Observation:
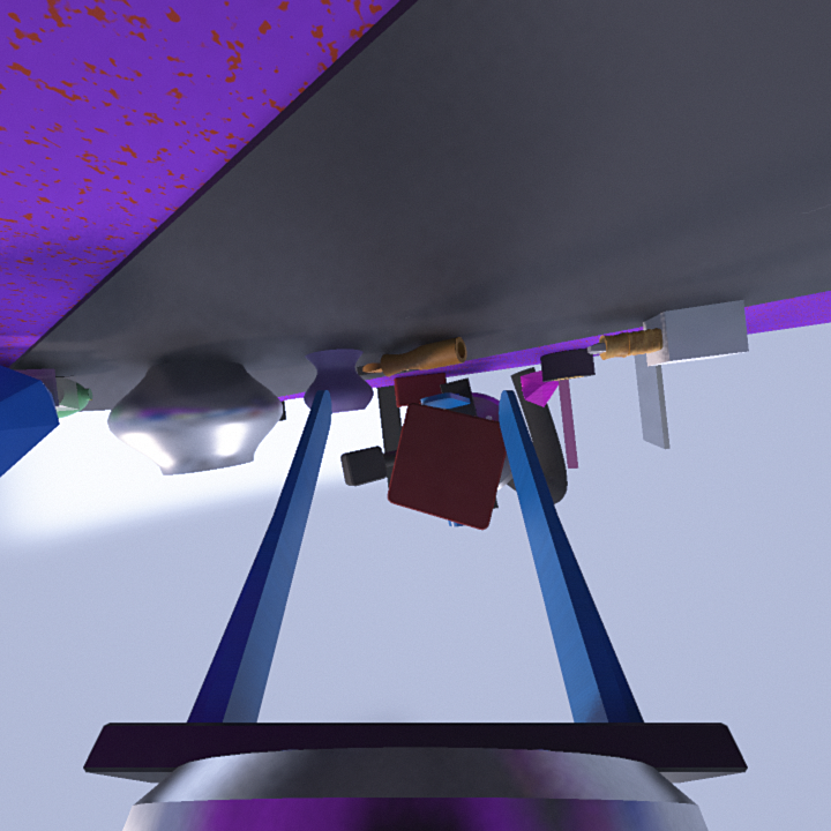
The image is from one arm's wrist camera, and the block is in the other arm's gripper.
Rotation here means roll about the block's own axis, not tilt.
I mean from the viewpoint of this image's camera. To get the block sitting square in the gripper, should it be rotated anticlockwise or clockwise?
anticlockwise

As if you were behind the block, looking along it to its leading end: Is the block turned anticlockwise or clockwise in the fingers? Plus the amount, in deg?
25.8 degrees anticlockwise

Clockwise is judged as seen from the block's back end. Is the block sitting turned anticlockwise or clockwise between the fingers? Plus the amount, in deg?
25.8 degrees anticlockwise

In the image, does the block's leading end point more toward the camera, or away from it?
toward
